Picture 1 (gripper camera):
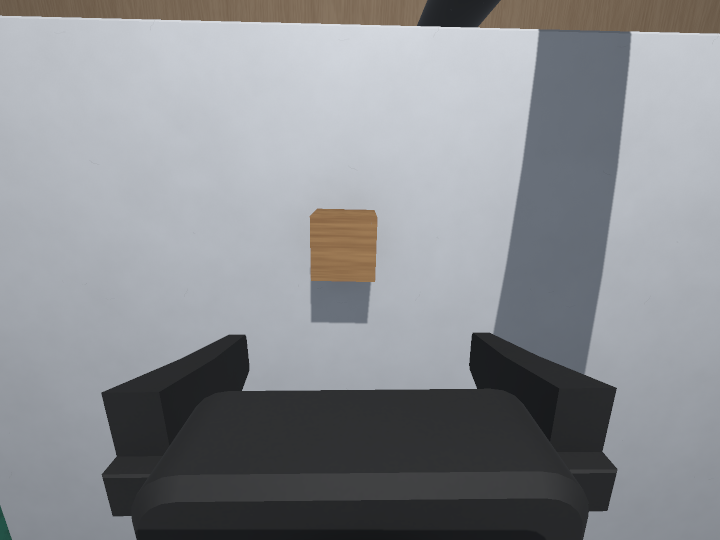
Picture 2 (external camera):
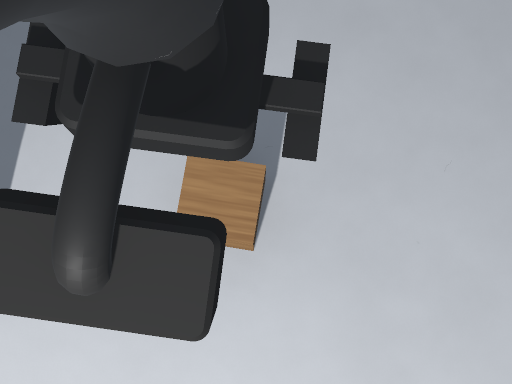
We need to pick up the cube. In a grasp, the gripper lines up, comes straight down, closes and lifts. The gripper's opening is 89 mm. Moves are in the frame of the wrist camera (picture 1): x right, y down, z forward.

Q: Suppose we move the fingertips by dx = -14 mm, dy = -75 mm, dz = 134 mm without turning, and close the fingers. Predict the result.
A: It's held firmly, and lifts cleanly.

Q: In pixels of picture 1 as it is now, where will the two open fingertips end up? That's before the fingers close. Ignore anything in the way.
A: (284, 215) and (398, 214)

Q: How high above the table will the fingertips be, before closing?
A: 25 mm
